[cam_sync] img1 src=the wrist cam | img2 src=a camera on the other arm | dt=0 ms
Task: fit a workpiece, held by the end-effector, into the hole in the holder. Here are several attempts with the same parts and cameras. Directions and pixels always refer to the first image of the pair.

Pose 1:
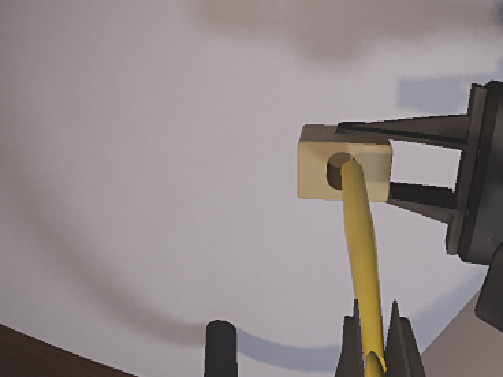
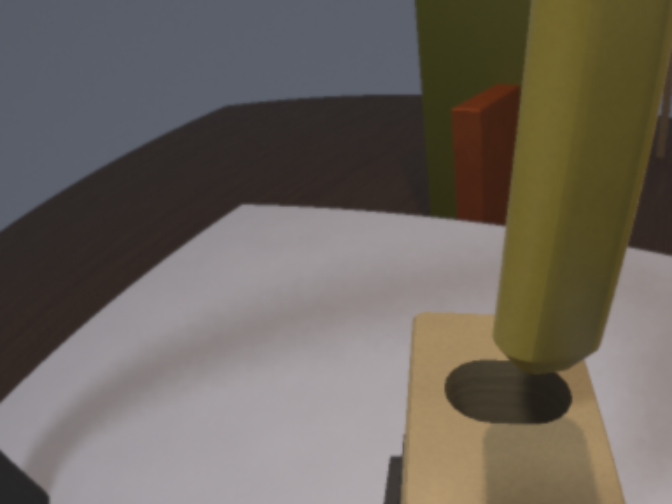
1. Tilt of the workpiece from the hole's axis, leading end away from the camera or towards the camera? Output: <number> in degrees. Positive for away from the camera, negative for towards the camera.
0

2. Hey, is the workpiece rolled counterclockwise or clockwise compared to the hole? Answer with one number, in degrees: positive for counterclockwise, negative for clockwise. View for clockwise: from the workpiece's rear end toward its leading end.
15

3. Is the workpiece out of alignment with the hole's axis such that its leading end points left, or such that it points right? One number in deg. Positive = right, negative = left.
0

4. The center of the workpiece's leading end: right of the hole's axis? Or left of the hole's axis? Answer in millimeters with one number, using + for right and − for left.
5.3

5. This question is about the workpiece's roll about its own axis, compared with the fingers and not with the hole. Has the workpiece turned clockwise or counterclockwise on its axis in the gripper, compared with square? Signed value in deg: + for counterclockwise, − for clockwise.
15
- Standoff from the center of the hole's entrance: 10.6 mm

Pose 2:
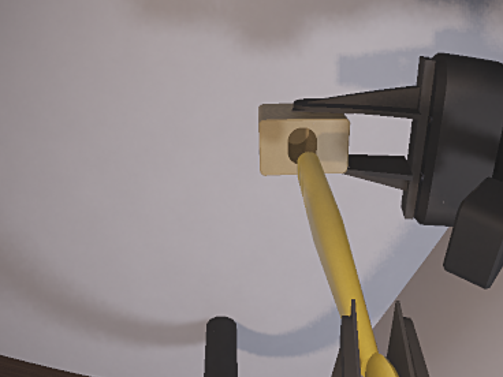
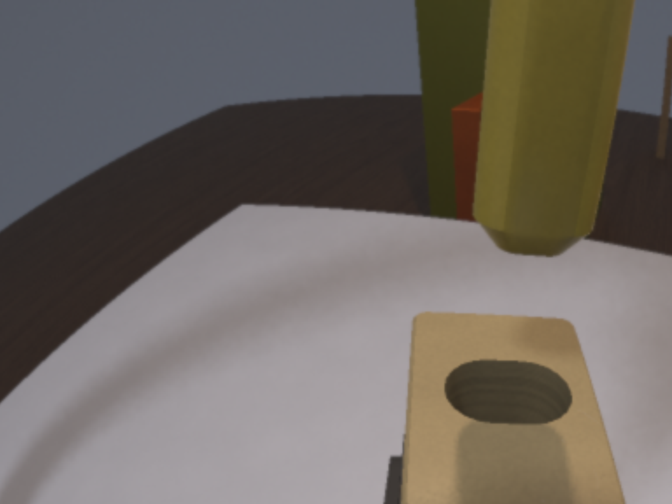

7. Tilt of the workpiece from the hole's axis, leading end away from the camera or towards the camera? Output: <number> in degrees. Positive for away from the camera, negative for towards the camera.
0

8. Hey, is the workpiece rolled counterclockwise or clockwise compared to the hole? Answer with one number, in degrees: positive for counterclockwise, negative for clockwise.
0

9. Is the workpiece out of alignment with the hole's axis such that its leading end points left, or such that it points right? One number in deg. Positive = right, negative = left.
0

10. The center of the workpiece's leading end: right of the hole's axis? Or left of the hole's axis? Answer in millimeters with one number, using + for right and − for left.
-0.5

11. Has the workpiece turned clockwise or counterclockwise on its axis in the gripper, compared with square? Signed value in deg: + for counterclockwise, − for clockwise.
0
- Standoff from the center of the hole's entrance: 25.8 mm

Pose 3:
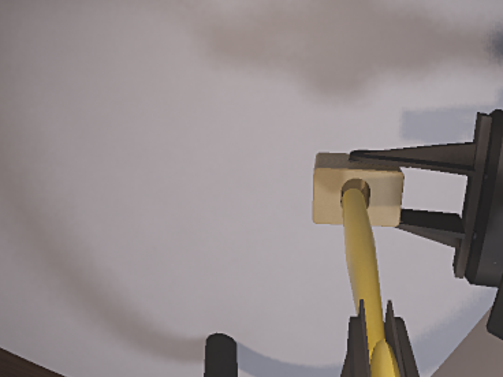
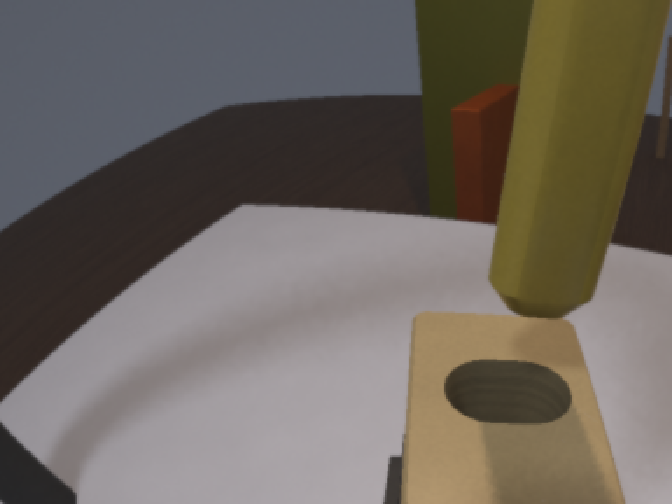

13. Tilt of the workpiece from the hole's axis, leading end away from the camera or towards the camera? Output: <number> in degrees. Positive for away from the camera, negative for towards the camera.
3

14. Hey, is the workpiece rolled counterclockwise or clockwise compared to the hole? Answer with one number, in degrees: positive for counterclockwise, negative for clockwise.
1

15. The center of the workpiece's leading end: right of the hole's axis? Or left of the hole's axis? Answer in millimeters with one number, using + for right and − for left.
-1.8

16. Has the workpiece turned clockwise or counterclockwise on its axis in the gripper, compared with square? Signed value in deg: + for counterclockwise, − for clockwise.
1
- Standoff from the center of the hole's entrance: 14.7 mm
